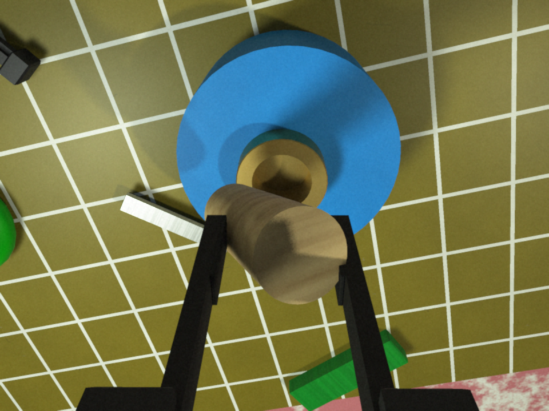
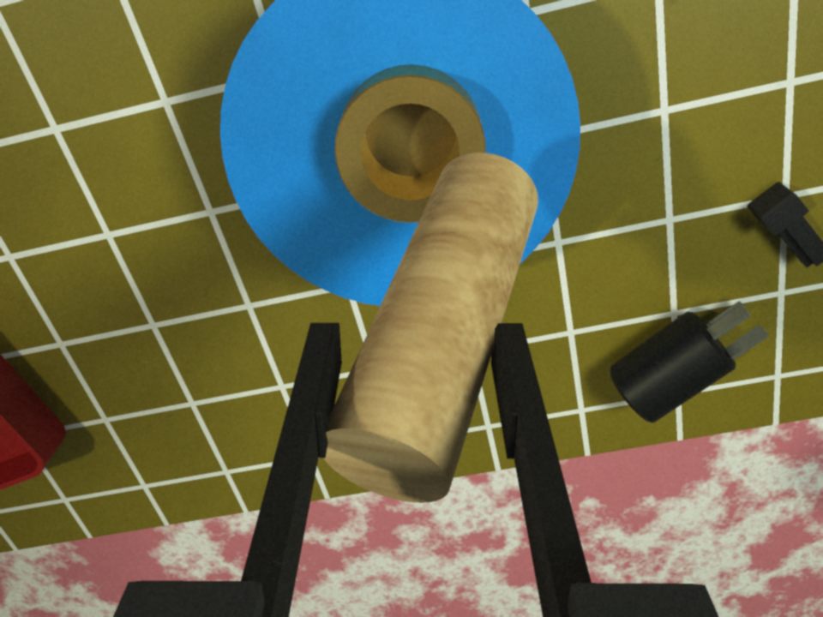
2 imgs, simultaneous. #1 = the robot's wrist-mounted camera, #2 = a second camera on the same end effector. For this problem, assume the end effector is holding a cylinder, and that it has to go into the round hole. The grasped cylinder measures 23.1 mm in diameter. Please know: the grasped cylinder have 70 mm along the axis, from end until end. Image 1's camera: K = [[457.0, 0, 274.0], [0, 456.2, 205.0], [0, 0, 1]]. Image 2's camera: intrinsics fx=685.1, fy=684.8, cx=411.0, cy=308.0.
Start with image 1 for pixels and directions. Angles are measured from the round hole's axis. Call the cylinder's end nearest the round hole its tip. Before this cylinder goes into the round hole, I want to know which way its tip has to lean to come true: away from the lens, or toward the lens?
Toward the lens

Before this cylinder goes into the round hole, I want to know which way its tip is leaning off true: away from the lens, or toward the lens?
Away from the lens

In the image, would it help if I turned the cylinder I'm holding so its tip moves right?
Yes

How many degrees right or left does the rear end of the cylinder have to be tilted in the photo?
16° left.
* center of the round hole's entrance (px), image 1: [281, 182]
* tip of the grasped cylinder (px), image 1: [235, 214]
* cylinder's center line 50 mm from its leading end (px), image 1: [275, 239]
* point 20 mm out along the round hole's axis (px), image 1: [282, 204]
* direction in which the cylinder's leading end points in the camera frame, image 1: [-0.30, -0.12, 0.95]
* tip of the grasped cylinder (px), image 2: [487, 194]
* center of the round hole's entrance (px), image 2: [410, 153]
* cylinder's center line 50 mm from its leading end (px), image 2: [420, 370]
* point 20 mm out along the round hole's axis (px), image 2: [409, 179]
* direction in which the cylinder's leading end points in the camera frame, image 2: [0.31, -0.74, 0.60]
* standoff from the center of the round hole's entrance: 28.6 mm
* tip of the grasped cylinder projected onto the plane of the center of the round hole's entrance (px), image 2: [477, 155]
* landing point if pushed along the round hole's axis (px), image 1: [240, 181]

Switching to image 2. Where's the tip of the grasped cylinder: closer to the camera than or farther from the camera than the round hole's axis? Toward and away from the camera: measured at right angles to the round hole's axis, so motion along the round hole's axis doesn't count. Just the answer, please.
farther

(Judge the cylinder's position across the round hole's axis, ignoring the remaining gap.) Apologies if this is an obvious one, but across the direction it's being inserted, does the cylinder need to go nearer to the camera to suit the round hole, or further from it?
nearer
